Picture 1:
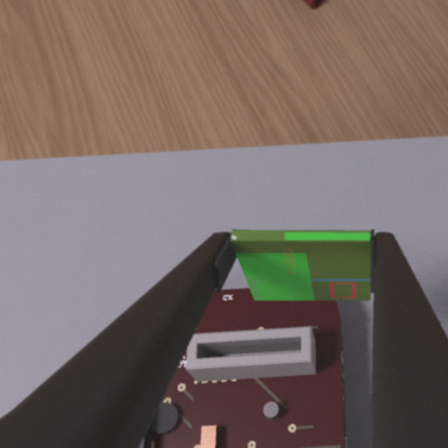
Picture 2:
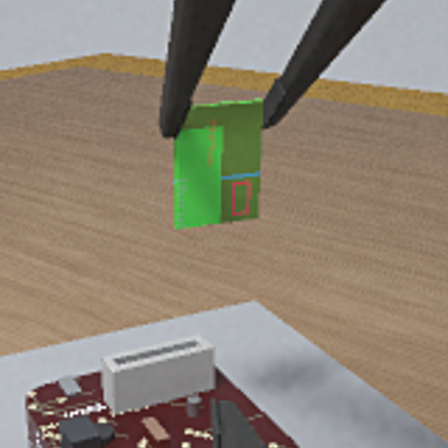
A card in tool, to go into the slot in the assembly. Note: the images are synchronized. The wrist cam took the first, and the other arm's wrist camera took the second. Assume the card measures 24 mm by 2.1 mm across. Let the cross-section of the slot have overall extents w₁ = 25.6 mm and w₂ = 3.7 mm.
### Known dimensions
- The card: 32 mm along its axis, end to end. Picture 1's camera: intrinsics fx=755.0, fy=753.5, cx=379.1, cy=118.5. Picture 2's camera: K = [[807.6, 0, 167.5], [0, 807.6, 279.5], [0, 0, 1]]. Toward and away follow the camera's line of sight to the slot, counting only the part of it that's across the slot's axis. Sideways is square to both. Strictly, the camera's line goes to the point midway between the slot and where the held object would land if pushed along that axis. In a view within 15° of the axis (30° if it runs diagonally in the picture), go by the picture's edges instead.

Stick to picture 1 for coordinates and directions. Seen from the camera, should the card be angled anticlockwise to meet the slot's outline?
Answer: Yes

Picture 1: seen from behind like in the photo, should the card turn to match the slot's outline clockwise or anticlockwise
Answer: anticlockwise

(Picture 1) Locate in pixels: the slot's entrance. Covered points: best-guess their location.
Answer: (249, 347)

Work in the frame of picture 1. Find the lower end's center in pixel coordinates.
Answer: (312, 295)

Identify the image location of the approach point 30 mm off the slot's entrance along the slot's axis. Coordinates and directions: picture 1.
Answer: (228, 310)

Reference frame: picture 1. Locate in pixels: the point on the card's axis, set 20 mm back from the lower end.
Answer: (305, 260)

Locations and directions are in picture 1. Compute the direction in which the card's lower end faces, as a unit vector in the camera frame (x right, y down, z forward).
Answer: [-0.01, 0.53, 0.85]

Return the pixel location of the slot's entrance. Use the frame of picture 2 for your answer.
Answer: (158, 351)

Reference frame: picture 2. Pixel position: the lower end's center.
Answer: (217, 222)

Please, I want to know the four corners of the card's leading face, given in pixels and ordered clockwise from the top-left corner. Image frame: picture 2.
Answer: (174, 227), (255, 216), (258, 218), (177, 229)

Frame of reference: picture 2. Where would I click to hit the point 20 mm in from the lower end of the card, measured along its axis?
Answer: (218, 149)

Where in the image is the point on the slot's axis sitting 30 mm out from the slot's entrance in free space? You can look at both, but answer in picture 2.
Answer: (156, 250)

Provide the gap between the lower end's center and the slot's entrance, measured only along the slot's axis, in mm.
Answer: 35 mm

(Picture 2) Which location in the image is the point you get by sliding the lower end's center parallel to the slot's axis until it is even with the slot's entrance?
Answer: (215, 337)

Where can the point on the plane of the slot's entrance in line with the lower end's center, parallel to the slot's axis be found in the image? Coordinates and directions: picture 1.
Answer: (323, 340)
